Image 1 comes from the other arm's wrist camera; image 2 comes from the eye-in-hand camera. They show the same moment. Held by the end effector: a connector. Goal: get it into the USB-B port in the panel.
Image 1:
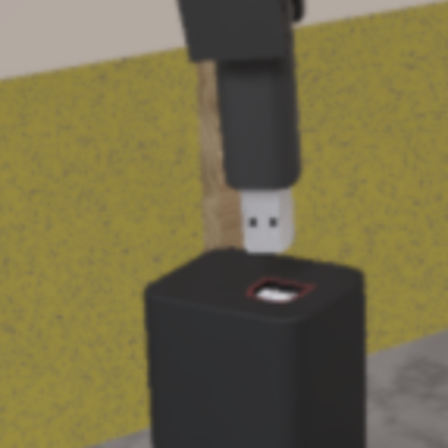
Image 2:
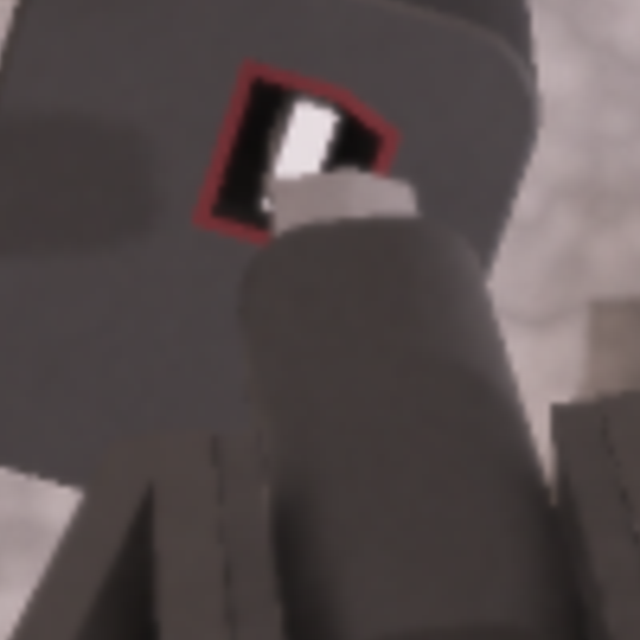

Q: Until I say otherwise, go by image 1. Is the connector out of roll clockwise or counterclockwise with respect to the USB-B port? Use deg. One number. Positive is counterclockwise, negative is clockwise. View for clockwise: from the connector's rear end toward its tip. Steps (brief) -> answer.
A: Across its tip, its midline runs from (245, 244) to (291, 244)
Matched to the USB-B port, that would run from (248, 240) to (288, 247)
So it's rolled about 22° counterclockwise
Answer: 22
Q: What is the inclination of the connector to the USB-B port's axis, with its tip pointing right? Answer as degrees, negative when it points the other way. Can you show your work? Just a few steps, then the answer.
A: Tip at (268, 244)
30 mm back along its center line: (256, 74)
If it were straight, that would be at (263, 69)
The difference has a component of 7.3 px left
At about 6.13 px/mm, that's 7.3 / 6.13 = 1.2 mm
Its rear end leans asin(1.2 / 30) = 2° that way, so its tip points right
Answer: 2
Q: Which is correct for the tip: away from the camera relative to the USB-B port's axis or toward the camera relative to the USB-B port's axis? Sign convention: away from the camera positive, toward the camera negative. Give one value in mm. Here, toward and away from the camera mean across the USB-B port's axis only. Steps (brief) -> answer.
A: Image 1: tip at (268, 244), USB-B port at (277, 290)
Image 2: tip at (343, 240), USB-B port at (299, 166)
Let g be the gap along the axis, d the offset away from image 1's camera, and s the offset to the right in image 1
s ≈ -1.3 mm
In image 1 it looks 7.8 mm out along the axis: 0.94 g + 0.35 d = 7.8
In image 2 it looks 2.6 mm across the axis (right is positive): -0.96 d - 0.3 s = 2.6
Solving: g = 9.2 mm, d = -2.3 mm
Answer: -2.3
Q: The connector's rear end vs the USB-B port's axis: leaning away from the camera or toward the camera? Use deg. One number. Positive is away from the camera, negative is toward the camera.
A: -5
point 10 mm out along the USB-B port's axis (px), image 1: (275, 235)
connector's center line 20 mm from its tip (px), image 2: (378, 399)
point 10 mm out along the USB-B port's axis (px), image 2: (295, 231)
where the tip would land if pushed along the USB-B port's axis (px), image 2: (345, 179)
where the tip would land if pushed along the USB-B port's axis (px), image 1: (269, 295)
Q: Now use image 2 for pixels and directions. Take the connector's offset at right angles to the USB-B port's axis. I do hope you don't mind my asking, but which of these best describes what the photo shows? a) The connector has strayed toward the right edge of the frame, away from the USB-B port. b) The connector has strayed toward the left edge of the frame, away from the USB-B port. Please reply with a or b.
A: a
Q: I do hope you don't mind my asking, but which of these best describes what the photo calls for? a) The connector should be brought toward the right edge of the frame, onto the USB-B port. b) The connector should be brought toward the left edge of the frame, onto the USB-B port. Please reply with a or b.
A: b
